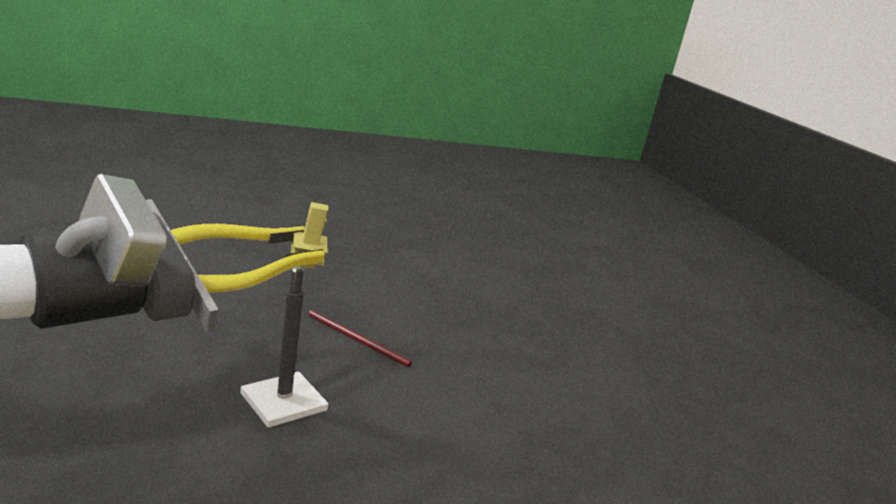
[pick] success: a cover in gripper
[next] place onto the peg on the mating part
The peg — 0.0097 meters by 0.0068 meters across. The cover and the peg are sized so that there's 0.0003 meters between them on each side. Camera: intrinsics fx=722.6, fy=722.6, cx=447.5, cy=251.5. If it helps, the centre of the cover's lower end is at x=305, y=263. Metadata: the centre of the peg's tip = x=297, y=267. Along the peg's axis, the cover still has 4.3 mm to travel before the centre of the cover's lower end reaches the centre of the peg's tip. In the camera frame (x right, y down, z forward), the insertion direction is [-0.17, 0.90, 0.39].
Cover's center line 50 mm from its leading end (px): x=318, y=211
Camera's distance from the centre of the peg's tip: 59.4 cm
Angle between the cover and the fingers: 90°
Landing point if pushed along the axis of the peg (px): x=304, y=268
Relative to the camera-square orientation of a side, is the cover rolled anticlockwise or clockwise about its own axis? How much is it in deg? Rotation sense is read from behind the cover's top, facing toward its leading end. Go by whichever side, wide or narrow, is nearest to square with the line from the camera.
Anticlockwise, 7°
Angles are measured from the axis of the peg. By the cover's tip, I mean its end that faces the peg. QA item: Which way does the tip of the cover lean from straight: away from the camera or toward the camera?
The tip leans 10° away from the camera.
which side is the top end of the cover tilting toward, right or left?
right
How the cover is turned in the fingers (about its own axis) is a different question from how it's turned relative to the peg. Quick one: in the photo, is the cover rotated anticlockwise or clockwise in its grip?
It's rotated clockwise in its grip.
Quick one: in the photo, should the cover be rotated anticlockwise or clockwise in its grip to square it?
It should be rotated anticlockwise in its grip.
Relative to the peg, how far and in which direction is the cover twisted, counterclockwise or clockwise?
It's twisted 28° clockwise.
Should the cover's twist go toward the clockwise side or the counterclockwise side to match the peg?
counterclockwise
